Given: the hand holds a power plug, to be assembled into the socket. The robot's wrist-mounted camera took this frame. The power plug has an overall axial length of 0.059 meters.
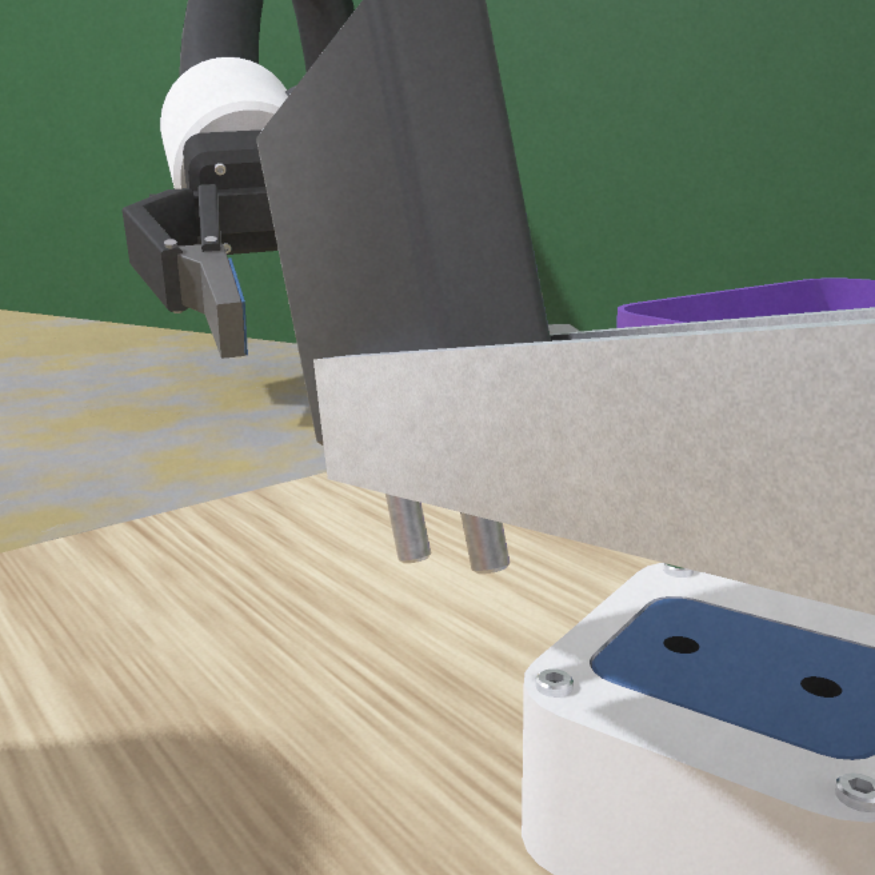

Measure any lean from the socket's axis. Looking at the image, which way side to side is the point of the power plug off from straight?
Right
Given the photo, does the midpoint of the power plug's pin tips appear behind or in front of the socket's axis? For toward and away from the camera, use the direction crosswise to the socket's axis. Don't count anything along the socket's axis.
In front
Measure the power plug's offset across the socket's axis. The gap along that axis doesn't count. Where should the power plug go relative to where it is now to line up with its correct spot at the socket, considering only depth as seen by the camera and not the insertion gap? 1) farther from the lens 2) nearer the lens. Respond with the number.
1
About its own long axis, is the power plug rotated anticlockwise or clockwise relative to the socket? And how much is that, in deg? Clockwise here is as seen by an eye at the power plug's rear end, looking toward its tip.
Clockwise, 25°
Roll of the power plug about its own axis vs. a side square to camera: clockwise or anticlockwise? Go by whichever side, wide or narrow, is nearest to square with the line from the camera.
Anticlockwise
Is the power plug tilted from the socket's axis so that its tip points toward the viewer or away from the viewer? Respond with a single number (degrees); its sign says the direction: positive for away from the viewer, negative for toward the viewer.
-13
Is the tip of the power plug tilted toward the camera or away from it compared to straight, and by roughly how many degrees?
Toward the camera, 13°
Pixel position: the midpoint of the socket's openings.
(748, 664)
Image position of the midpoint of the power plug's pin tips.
(450, 564)
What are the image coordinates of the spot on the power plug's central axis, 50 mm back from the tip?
(369, 151)
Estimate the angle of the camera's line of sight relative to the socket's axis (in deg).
60°
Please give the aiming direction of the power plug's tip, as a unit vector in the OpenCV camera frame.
[0.19, 0.98, 0.03]
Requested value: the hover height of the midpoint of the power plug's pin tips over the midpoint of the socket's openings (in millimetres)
22 mm
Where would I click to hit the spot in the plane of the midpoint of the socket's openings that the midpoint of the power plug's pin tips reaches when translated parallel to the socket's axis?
(452, 721)
